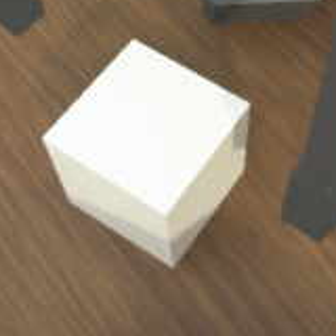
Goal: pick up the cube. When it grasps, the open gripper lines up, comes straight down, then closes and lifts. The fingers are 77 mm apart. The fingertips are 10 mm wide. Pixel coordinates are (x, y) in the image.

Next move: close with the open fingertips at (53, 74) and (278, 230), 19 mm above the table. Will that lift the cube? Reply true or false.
true
